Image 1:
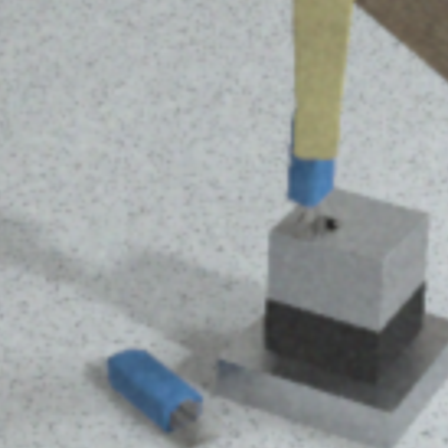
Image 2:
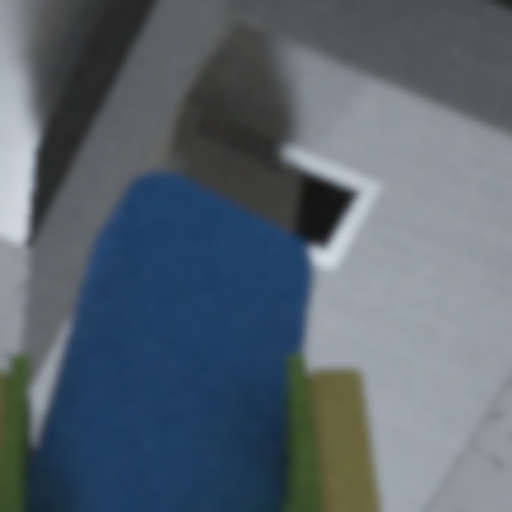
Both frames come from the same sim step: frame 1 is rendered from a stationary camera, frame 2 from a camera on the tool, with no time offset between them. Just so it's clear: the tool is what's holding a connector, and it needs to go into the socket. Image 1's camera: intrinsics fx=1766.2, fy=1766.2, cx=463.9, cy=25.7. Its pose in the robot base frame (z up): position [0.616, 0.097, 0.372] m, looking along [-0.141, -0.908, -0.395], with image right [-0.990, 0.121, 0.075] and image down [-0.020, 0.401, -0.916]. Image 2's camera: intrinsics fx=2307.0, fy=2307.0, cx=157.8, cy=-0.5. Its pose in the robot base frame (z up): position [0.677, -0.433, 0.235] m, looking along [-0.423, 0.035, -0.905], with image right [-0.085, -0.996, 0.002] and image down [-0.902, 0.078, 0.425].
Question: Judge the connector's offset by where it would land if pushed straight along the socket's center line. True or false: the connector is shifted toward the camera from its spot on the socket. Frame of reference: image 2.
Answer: True
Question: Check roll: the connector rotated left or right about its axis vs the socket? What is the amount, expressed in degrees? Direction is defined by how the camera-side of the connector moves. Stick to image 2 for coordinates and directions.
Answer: 3 deg right
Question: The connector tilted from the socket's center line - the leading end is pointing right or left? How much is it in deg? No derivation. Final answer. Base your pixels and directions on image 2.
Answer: 8 deg right
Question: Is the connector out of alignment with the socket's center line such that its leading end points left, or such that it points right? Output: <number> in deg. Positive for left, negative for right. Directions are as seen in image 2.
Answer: -8
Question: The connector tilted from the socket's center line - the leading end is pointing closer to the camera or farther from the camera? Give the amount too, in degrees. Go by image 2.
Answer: 1 deg closer
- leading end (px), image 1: (307, 228)
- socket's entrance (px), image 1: (320, 224)
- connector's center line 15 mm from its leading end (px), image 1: (310, 193)
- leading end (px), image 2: (224, 157)
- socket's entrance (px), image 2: (282, 196)
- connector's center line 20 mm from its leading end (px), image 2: (196, 290)
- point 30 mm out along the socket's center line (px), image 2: (303, 402)
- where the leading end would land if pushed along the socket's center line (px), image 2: (224, 150)
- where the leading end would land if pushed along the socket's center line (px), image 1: (307, 231)
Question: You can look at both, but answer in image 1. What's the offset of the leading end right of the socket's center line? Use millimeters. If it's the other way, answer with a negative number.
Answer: -4.6
